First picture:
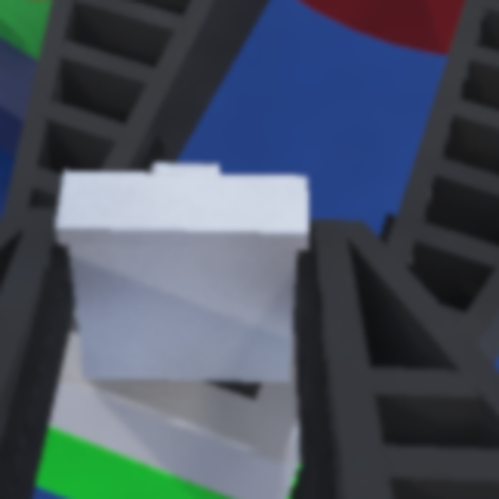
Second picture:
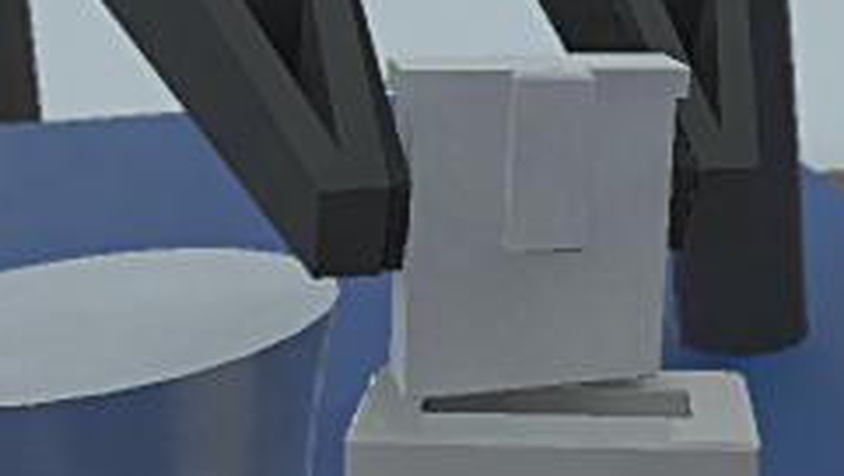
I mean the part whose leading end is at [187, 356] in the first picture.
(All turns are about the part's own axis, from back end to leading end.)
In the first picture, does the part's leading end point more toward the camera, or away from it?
away
